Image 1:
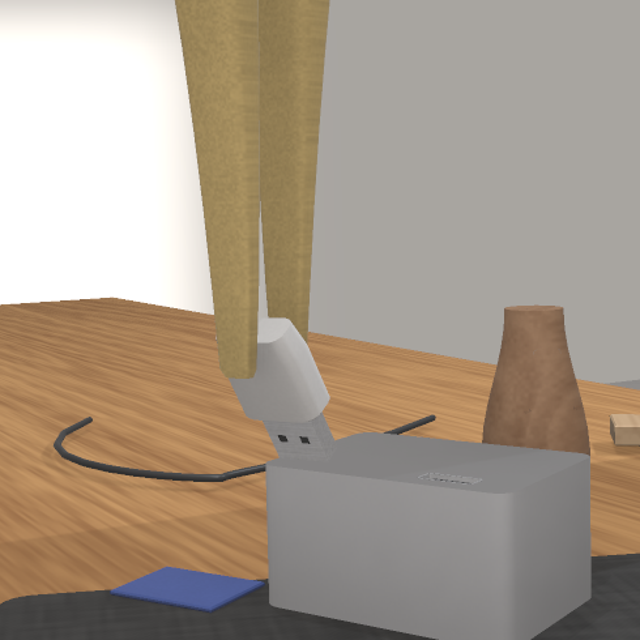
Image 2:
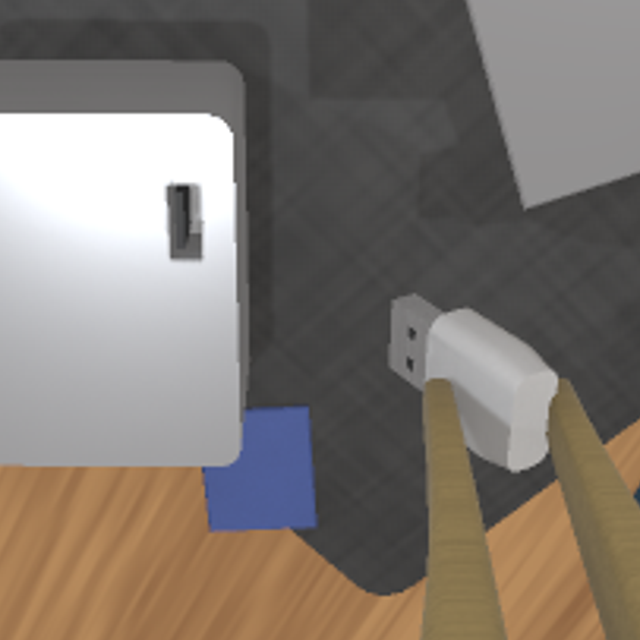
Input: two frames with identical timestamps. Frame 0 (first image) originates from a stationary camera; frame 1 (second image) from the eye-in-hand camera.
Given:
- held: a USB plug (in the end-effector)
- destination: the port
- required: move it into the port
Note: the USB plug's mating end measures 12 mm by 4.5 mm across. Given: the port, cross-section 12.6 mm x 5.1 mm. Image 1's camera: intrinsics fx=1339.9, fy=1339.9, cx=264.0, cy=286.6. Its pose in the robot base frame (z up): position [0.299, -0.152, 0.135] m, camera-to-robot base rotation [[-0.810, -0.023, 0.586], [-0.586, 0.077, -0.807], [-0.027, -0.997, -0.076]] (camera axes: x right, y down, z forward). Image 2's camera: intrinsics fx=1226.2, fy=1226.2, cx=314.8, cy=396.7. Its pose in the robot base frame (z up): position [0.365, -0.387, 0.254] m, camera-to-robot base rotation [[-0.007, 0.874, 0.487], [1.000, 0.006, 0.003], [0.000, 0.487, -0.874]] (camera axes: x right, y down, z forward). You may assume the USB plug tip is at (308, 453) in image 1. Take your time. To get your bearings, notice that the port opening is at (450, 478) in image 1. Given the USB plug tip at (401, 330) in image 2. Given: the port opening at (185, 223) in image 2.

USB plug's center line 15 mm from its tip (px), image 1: (282, 396)
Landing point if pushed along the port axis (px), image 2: (397, 302)
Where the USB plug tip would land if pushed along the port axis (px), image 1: (309, 504)

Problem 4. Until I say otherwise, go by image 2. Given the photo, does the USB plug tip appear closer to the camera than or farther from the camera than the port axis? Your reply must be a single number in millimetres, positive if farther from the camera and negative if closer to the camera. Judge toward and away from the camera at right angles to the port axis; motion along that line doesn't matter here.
12.2

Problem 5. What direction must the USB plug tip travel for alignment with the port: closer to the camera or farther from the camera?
Closer
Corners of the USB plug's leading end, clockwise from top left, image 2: (391, 299), (415, 292), (411, 360), (388, 367)
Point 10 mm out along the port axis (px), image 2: (178, 247)
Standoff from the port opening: 10.4 mm

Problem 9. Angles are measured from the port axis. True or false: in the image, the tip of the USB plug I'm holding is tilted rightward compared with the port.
False

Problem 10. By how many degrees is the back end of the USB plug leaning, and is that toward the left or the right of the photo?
32°, toward the right.

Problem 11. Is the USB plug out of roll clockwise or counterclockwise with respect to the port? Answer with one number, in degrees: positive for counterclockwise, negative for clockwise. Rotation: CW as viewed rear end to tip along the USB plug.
0

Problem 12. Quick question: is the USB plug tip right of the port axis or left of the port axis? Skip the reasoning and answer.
Right

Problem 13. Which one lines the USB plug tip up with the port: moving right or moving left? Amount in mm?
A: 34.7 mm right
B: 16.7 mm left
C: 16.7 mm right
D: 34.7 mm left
D
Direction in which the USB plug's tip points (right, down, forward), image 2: [-0.53, -0.44, 0.73]
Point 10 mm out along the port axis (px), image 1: (449, 433)

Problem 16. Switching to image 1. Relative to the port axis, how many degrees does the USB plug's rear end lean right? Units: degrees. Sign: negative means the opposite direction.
-17
